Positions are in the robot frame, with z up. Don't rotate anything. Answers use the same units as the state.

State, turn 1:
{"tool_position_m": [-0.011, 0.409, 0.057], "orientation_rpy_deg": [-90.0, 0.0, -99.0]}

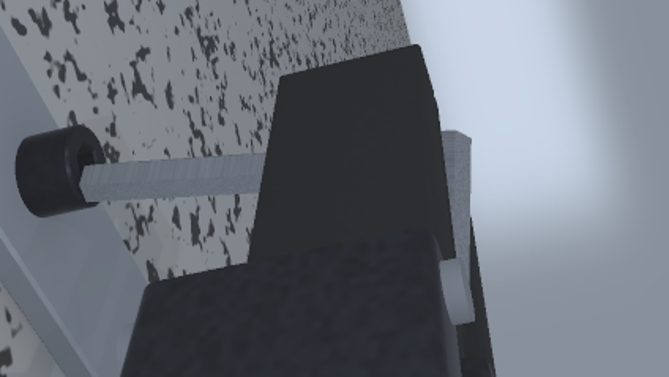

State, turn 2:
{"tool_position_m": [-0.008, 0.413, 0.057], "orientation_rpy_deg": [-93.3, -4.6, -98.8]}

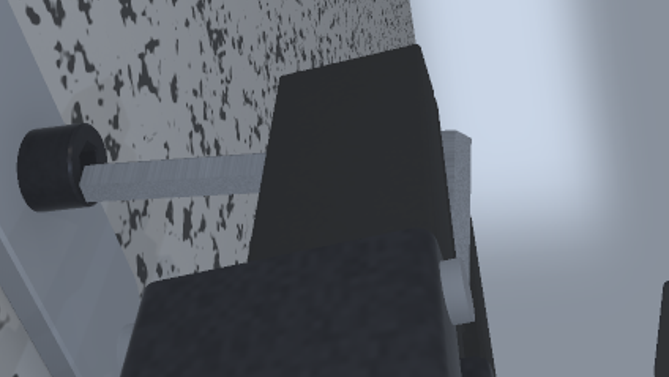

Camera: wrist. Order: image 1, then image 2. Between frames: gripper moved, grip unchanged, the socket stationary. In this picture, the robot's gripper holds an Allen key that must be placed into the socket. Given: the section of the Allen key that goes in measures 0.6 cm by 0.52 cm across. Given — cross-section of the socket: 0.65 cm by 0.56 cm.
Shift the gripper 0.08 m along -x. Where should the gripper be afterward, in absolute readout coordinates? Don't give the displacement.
[-0.088, 0.413, 0.057]
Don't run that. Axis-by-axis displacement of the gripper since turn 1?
[0.003, 0.004, 0.000]
